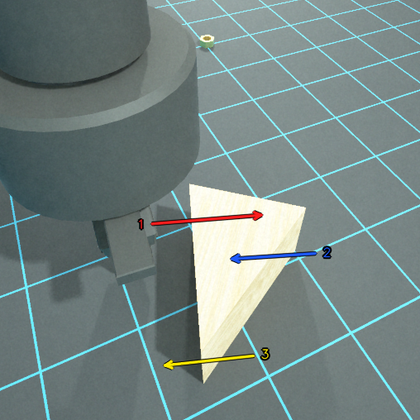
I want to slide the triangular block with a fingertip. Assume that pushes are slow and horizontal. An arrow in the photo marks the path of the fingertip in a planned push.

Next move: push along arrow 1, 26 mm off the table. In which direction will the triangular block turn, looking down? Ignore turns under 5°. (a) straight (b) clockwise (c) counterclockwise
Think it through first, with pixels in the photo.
The push goes from (152, 223) to (261, 215).
In the photo, it goes mostly right.
The center of mass is at (232, 260). Projected to the push's height, it's at (233, 254).
The push's line passes above the center of mass.
Pushing right, above the center of mass, turns it clockwise.
Answer: b
